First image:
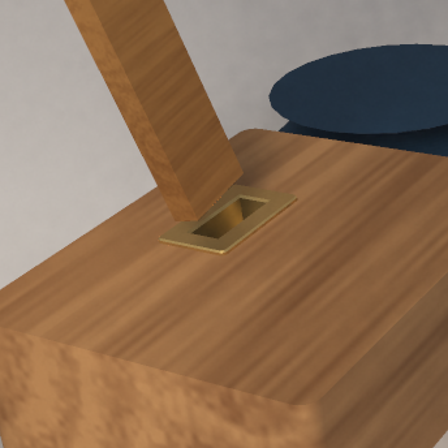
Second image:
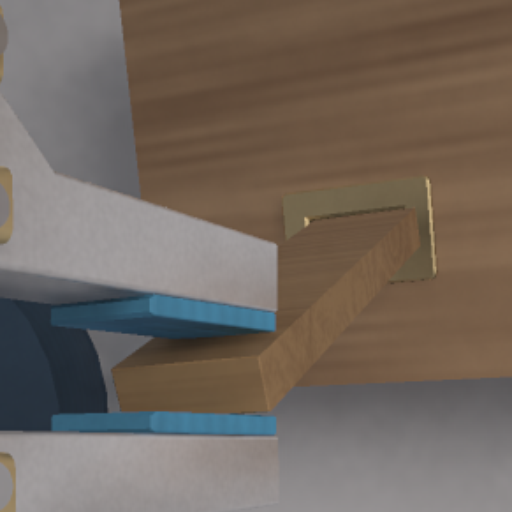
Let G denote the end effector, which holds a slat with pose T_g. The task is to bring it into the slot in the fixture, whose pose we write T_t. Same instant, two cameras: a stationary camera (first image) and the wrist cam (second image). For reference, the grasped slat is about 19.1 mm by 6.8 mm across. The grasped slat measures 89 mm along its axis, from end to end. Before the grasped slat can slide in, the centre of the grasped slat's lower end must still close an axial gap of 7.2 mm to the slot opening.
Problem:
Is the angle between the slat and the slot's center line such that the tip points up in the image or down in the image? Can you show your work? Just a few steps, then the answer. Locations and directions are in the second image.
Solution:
Tip at (367, 232)
50 mm back along its center line: (286, 304)
If it were straight, that would be at (223, 234)
The difference has a component of 70.6 px down in the image
At about 6.95 px/mm, that's 70.6 / 6.95 = 10.2 mm
Its tail end leans asin(10.2 / 50) = 12° that way, so its tip points up in the image
Answer: Up
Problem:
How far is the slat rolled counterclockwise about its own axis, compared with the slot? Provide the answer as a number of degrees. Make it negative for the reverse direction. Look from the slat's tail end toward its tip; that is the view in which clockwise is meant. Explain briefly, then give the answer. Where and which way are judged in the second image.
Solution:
Across its tip, its midline runs from (364, 213) to (370, 251)
Matched to the slot, that would run from (364, 213) to (370, 251)
So it's rolled about 0°
Answer: 0
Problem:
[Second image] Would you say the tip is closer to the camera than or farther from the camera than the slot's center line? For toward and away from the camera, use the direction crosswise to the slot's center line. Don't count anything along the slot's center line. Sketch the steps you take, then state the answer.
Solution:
The second image: tip at (367, 232), slot at (356, 235)
The first image: tip at (210, 197), slot at (228, 215)
Let g be the gap along the axis, d the offset away from the second image's camera, and s the offset downward in the second image
s ≈ -0.5 mm
In the second image it looks -2.0 mm out along the axis: 0.43 g + 0.9 d = -2.0
In the first image it looks 4.6 mm out along the axis: 0.9 g + 0.31 d + 0.29 s = 4.6
Solving: g = 7.2 mm, d = -5.7 mm
Answer: Closer
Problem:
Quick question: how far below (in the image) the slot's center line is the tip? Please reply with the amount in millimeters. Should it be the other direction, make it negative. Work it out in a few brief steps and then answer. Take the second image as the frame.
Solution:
Tip at (367, 232), slot at (356, 235)
Gap along the axis ≈ 7.2 mm
Pushed straight in, it lands at (383, 232)
Its miss has a component of 2.6 px up in the image
Scale that way ≈ 5.41 px/mm
Offset = 2.6 / 5.41 = 0.5 mm
Answer: -0.5
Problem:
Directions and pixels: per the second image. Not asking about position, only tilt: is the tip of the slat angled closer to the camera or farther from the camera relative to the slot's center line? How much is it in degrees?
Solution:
11° farther
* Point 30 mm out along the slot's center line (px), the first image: (211, 93)
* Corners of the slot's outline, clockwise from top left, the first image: (189, 231), (239, 195), (267, 200), (217, 237)
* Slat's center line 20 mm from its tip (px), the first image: (173, 120)
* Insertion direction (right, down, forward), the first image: [0.09, 0.86, 0.50]
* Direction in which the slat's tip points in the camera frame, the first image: [0.35, 0.80, 0.49]
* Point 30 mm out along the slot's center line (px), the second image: (279, 236)
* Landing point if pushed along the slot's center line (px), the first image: (214, 226)
